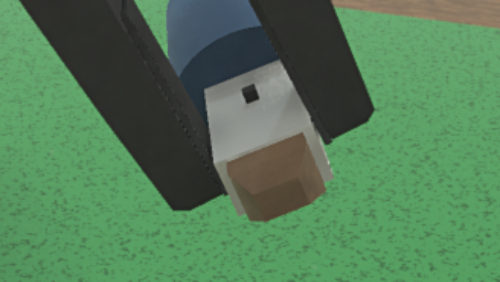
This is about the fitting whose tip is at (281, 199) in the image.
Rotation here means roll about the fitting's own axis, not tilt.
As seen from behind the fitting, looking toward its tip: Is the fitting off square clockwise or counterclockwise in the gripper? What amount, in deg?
5° counterclockwise
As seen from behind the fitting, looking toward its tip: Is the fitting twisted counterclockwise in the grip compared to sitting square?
yes
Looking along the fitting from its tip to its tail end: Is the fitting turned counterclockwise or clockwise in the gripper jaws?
clockwise
